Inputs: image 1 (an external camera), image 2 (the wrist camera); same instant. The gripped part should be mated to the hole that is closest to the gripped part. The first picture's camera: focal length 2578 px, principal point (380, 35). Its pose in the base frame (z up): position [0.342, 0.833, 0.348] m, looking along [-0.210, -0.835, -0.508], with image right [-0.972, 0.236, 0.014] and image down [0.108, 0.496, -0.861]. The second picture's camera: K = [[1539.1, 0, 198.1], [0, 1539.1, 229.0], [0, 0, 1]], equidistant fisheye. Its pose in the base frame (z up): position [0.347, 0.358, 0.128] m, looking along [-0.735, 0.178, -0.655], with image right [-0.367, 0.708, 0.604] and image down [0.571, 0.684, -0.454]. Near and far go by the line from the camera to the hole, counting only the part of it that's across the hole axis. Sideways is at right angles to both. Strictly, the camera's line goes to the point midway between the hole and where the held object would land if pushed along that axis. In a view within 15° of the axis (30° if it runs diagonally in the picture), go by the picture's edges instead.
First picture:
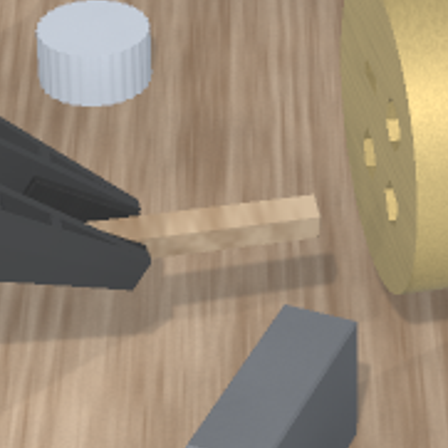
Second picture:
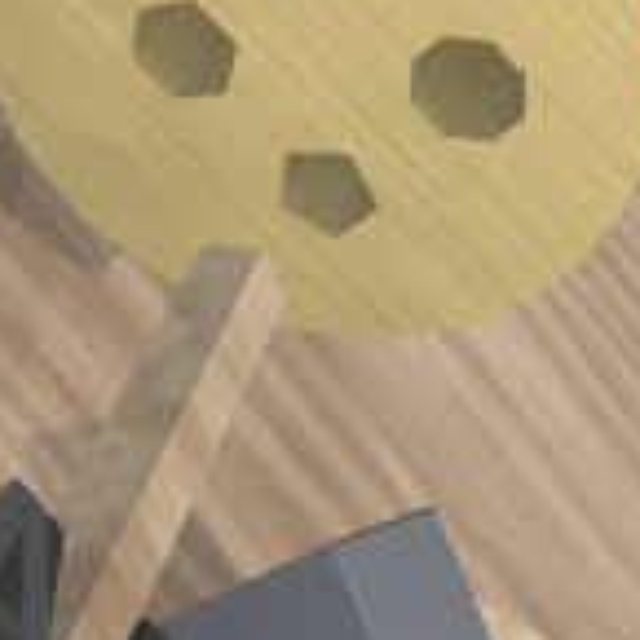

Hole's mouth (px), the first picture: (391, 204)
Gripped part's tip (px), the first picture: (315, 215)
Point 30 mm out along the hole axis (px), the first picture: (253, 221)
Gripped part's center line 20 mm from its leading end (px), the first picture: (224, 226)
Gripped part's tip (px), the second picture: (237, 279)
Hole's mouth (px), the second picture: (325, 192)
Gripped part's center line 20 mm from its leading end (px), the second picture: (164, 425)
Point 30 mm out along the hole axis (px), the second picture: (217, 386)
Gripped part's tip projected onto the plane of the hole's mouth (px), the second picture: (293, 185)
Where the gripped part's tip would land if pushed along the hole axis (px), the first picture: (388, 206)

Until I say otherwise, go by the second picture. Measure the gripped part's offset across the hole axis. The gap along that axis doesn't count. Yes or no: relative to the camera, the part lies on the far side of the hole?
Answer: Yes

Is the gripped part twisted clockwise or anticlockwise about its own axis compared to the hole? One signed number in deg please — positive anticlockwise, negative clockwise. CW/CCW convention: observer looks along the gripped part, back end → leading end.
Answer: -6

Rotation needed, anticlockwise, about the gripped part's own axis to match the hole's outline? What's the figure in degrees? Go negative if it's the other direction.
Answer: 6

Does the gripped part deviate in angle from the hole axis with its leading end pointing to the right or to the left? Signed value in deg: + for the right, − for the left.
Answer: -2

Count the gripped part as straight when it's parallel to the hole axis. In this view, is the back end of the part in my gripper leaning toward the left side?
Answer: No

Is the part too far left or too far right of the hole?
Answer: left

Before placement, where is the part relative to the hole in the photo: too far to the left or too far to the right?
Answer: It's too far to the left.

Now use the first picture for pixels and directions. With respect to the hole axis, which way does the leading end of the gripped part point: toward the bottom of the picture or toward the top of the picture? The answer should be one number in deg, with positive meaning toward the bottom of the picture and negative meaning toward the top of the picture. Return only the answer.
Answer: 0

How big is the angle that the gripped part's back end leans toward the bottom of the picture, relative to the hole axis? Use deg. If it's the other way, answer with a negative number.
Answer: 0
